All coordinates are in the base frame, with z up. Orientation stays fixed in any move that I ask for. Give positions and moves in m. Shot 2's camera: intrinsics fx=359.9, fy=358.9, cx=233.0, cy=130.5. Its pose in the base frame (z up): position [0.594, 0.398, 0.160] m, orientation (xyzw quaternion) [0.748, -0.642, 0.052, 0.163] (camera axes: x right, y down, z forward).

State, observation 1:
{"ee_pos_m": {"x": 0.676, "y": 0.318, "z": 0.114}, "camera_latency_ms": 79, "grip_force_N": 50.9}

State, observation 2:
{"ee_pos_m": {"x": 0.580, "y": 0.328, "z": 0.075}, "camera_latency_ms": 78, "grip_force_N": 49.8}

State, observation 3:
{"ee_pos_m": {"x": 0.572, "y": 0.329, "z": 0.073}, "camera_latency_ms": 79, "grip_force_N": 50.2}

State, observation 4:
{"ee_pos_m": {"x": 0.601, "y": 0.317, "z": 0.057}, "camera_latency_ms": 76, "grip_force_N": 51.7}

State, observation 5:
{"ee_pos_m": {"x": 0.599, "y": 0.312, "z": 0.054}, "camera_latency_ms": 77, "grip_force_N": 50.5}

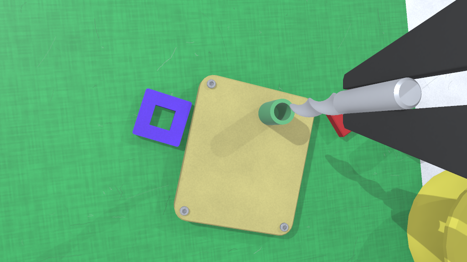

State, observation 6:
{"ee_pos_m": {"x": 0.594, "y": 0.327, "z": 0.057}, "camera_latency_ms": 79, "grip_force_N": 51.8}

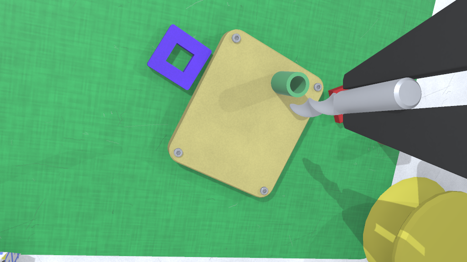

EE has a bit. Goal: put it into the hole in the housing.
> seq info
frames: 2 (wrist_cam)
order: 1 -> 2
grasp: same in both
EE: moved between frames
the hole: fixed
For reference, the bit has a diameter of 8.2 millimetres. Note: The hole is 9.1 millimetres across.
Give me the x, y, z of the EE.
{"x": 0.594, "y": 0.327, "z": 0.057}

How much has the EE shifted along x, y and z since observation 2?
{"x": 0.014, "y": -0.001, "z": -0.018}

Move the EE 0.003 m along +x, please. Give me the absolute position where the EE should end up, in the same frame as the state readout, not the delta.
{"x": 0.597, "y": 0.327, "z": 0.057}
